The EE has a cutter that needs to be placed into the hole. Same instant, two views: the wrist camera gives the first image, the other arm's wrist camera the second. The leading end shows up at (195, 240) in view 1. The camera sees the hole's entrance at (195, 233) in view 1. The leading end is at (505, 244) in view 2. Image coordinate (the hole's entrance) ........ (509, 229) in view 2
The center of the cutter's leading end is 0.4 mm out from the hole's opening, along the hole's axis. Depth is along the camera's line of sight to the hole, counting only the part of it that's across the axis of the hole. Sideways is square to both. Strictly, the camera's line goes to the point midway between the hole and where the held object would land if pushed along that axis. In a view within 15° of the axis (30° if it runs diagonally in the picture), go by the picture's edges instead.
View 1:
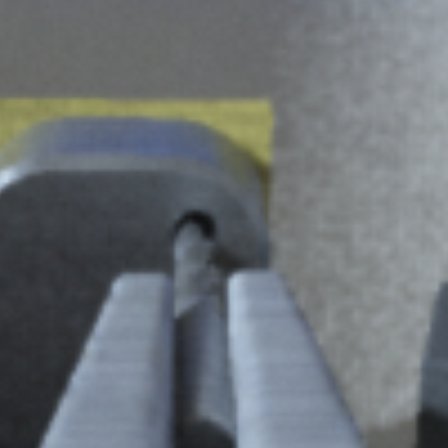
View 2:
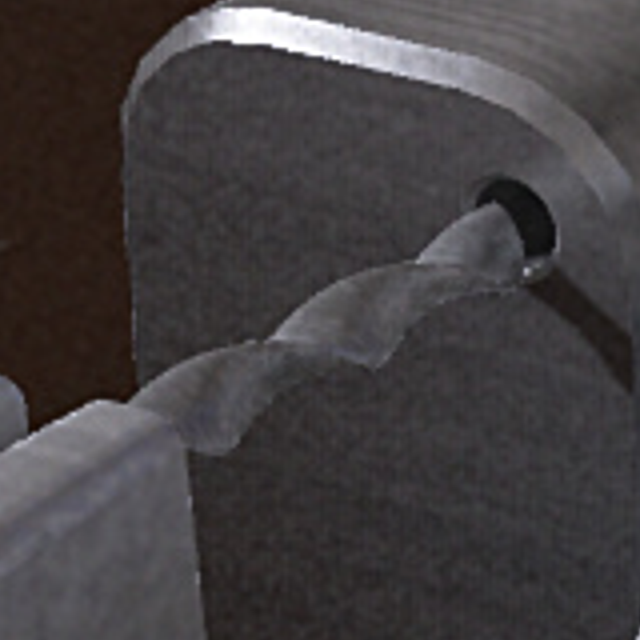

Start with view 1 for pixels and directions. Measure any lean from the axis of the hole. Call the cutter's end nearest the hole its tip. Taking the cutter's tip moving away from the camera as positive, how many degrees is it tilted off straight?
6°
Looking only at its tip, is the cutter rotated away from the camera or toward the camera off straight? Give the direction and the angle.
Away from the camera, 6°
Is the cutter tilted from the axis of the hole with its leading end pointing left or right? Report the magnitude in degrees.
1° left
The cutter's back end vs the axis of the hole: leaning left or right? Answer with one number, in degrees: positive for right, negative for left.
1
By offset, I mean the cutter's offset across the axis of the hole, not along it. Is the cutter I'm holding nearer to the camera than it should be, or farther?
It's farther than it should be.
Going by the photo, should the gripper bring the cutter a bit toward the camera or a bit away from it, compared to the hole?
A bit toward the camera, 0.7 mm.
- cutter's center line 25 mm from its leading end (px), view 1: (198, 305)
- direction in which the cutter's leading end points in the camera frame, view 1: [-0.03, -0.25, 0.97]
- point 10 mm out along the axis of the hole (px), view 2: (383, 317)
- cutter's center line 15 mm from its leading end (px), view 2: (312, 349)
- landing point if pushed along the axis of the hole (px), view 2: (509, 241)
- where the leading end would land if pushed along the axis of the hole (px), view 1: (195, 239)
